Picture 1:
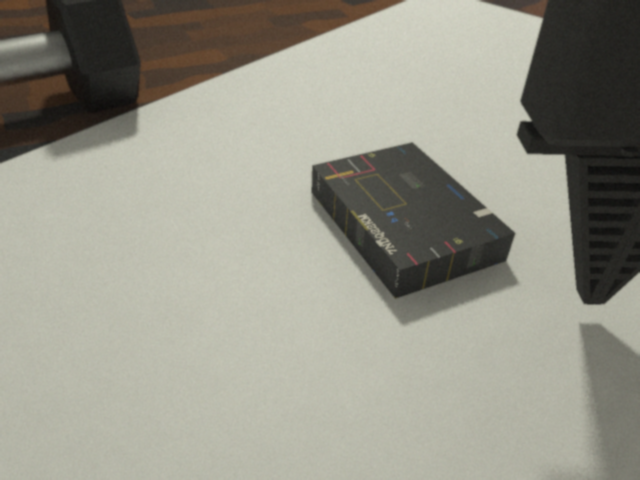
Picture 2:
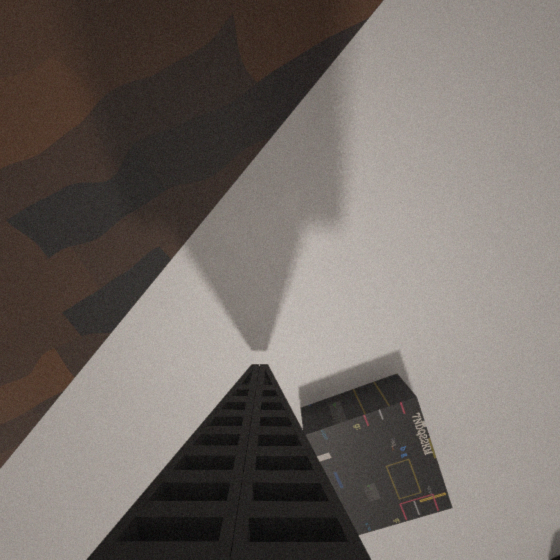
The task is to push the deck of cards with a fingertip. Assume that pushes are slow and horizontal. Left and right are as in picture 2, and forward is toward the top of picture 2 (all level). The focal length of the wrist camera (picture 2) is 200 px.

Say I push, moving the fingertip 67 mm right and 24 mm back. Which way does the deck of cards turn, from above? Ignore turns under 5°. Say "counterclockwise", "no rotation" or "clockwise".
clockwise

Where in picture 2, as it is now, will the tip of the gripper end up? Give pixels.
(388, 409)

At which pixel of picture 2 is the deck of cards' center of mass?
(375, 457)

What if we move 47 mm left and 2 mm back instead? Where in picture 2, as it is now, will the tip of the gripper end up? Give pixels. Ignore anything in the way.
(165, 375)
